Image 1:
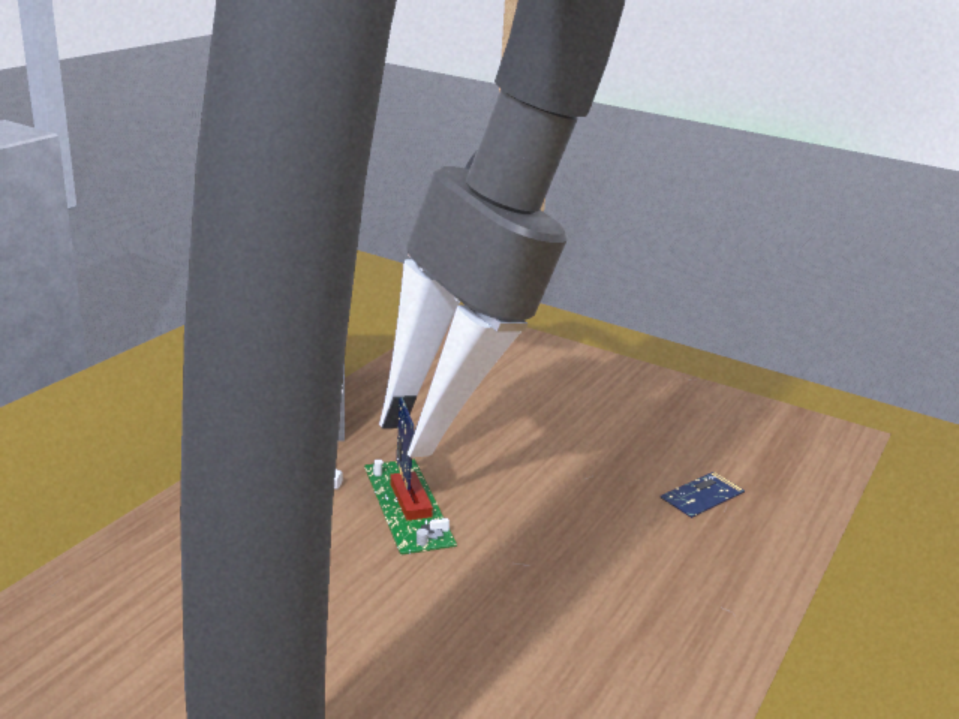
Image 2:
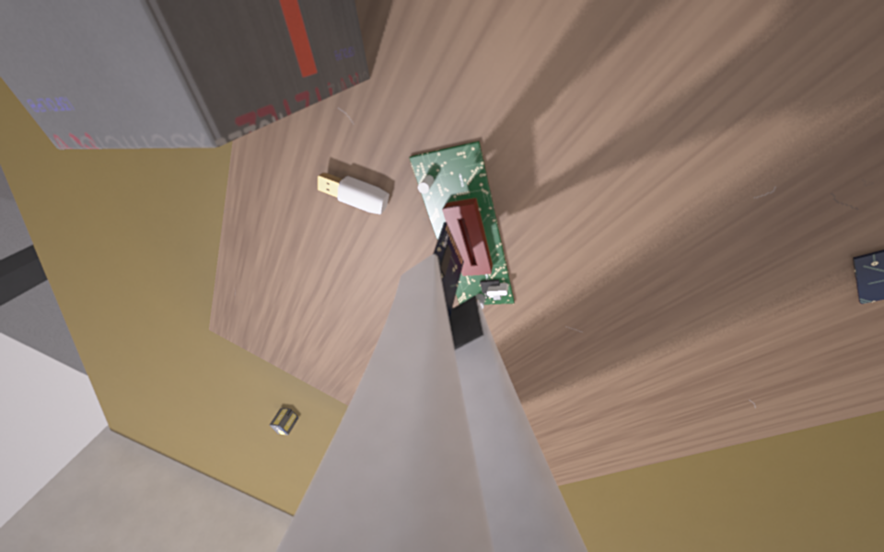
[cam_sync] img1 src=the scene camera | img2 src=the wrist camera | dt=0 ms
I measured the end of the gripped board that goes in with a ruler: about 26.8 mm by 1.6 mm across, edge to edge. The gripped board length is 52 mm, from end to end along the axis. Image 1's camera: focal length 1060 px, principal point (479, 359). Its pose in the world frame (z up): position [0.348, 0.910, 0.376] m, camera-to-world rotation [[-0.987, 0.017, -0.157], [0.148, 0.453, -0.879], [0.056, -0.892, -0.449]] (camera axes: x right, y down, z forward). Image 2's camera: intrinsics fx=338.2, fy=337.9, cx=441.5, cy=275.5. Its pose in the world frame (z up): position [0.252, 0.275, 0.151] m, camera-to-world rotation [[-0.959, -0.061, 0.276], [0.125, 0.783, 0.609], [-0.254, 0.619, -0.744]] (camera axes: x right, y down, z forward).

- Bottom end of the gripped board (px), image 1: (402, 476)
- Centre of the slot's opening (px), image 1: (411, 490)
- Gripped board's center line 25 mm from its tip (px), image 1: (404, 445)
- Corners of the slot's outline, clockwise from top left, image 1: (402, 478), (407, 477), (419, 503), (414, 503)
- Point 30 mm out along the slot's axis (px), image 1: (412, 448)
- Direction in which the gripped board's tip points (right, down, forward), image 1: [-0.09, 0.80, 0.59]
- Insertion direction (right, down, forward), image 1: [-0.06, 0.89, 0.45]
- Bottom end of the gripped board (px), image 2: (454, 242)
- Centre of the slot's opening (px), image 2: (467, 243)
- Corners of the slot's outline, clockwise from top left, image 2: (457, 219), (463, 218), (477, 265), (471, 265)
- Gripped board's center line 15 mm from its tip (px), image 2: (447, 264)
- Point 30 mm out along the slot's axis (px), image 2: (454, 280)
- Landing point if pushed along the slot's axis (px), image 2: (457, 234)
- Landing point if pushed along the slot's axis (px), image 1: (402, 486)
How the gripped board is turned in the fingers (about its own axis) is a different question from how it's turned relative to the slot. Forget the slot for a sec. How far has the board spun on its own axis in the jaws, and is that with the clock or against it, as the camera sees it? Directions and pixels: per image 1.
17 degrees with the clock
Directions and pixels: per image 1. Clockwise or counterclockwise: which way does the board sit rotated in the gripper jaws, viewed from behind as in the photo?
Clockwise
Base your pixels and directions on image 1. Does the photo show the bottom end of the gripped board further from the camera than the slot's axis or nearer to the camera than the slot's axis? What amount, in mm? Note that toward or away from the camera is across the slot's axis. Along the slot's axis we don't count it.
4.5 mm further
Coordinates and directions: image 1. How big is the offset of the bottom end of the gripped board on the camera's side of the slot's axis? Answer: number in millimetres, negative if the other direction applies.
-4.5
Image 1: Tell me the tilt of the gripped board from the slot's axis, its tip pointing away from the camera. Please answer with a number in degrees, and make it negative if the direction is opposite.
10
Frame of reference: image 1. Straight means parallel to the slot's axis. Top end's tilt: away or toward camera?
toward
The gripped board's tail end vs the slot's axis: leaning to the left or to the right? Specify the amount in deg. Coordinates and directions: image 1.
1° right
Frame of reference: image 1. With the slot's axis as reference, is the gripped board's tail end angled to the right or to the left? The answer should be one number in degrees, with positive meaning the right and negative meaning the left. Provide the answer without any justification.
1
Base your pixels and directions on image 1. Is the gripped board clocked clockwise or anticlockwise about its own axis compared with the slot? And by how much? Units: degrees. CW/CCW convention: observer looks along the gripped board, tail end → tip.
1° anticlockwise
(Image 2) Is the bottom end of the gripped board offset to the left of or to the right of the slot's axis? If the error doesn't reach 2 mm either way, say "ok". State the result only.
Left
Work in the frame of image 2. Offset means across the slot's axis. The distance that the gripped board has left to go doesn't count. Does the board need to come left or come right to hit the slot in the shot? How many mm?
Right, 6.3 mm
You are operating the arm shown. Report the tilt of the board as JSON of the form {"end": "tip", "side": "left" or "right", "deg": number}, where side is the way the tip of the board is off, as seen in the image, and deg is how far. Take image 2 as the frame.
{"end": "tip", "side": "left", "deg": 4}
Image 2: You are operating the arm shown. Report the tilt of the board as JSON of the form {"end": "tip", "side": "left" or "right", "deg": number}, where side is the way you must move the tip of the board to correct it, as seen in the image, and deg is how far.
{"end": "tip", "side": "right", "deg": 4}
